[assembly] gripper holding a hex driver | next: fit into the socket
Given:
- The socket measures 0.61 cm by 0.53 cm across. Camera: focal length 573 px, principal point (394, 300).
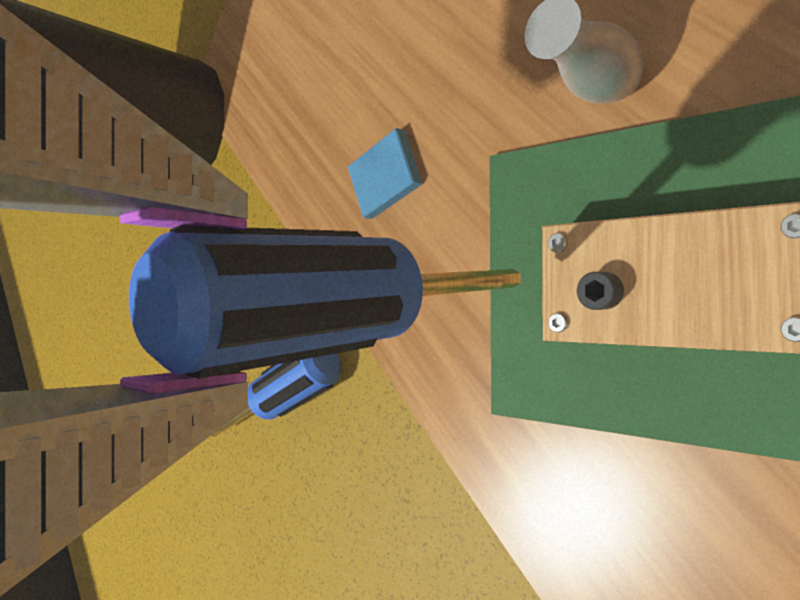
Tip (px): (513, 278)
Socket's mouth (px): (594, 290)
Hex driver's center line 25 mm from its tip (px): (462, 282)
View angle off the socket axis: 22°
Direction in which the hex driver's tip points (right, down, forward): [0.66, -0.07, 0.75]
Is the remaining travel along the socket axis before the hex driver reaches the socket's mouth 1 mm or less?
No
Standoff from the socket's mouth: 8 mm
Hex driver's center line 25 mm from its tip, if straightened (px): (462, 276)
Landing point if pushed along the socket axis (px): (527, 278)
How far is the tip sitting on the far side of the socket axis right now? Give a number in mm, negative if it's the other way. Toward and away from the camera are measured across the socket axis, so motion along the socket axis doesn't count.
20
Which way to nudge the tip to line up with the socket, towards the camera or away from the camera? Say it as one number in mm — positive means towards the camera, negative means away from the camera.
20
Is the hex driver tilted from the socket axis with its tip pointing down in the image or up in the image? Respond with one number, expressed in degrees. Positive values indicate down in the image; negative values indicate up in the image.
-3
